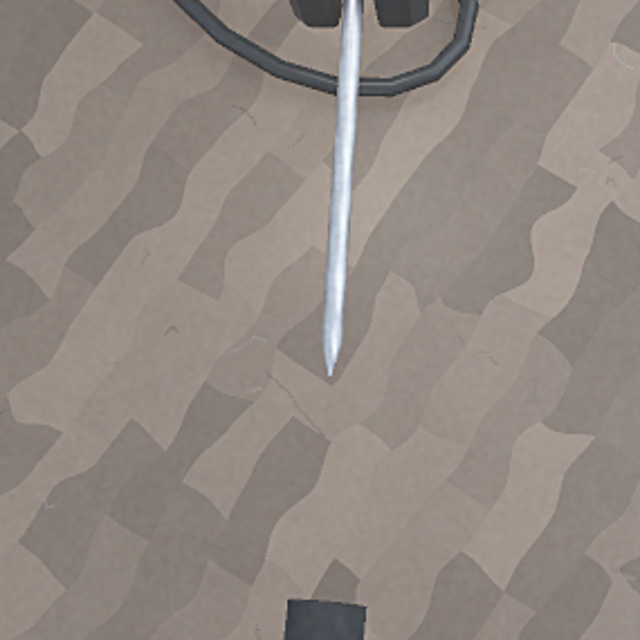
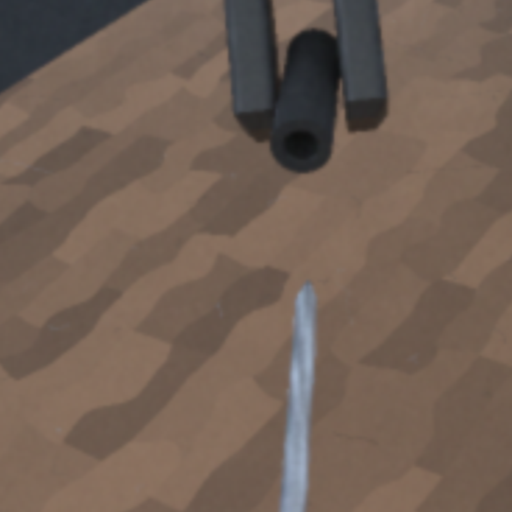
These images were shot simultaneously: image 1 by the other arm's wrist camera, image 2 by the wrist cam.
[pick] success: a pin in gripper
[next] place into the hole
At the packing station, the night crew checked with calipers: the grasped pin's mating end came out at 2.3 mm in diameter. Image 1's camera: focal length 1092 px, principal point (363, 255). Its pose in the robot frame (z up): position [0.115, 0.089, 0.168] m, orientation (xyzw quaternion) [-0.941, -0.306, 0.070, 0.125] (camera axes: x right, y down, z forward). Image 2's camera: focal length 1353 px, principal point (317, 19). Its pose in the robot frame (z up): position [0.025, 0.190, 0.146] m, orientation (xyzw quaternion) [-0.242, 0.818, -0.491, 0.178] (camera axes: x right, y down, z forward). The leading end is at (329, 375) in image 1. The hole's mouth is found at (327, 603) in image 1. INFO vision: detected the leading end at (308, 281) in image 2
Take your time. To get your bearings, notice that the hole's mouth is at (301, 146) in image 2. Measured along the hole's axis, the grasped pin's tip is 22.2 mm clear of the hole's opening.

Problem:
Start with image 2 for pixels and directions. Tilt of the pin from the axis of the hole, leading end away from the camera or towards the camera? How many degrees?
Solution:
Away, 1°

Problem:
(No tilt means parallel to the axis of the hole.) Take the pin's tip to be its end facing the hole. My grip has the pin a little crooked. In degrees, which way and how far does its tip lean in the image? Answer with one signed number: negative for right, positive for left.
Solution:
2°

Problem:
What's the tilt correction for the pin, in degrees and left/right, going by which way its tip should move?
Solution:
2° right

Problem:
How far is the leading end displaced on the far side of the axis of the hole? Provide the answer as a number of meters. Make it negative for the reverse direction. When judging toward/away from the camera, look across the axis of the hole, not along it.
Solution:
+0.0026

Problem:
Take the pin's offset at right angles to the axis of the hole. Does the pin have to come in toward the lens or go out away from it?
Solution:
in

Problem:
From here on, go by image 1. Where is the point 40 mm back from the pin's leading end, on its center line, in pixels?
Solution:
(352, 21)

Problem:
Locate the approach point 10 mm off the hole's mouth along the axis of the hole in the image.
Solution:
(337, 496)

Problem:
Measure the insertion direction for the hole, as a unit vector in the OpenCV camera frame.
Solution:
[-0.09, 0.96, -0.25]

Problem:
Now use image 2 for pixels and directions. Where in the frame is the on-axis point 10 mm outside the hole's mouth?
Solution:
(294, 193)

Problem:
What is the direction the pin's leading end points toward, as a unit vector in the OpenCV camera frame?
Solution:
[0.03, -0.42, 0.91]

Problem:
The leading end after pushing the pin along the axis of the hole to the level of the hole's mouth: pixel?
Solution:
(321, 167)

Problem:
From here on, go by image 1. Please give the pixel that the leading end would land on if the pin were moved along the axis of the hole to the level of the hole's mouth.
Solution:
(307, 599)
